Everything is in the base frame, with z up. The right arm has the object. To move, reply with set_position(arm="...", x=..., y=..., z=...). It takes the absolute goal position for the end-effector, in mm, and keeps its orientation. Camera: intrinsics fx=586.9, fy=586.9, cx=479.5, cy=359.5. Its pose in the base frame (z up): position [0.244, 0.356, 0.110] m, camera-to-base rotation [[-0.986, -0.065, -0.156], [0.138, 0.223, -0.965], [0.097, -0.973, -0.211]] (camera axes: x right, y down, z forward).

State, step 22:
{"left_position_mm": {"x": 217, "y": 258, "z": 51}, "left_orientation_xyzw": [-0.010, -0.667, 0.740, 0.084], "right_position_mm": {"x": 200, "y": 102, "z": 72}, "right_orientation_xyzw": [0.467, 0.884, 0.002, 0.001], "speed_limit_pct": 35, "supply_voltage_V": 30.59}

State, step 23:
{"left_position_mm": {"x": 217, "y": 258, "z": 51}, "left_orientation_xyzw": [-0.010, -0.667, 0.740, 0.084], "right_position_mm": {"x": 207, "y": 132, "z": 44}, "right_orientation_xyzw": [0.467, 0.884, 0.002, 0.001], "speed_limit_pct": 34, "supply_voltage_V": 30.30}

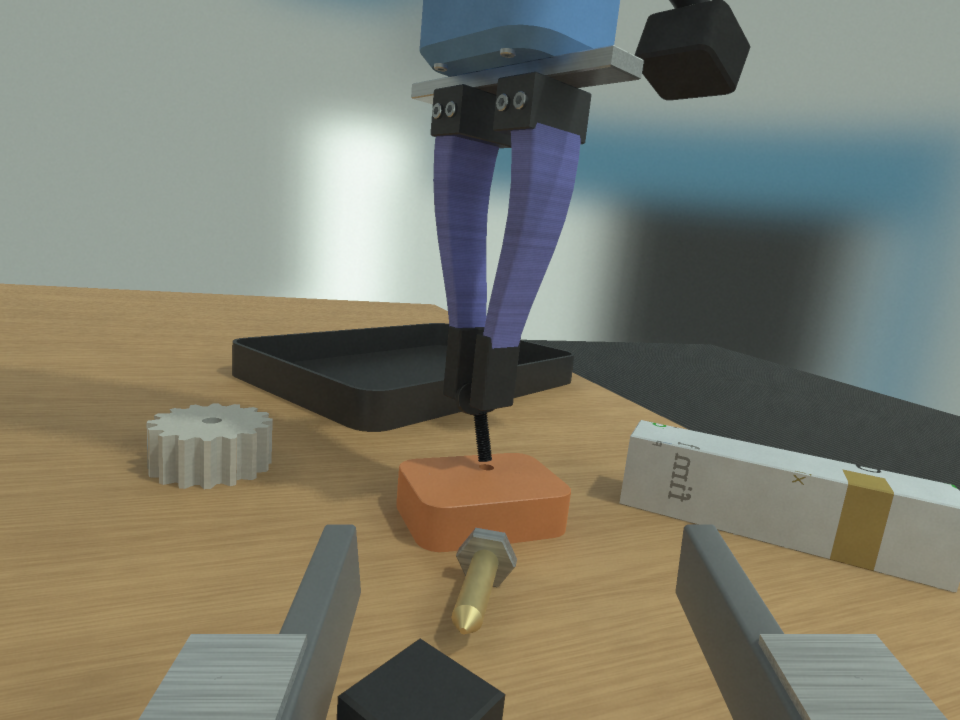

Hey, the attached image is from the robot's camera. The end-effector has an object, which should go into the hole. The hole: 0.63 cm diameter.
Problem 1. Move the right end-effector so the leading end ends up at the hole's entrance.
set_position(arm="right", x=206, y=130, z=40)
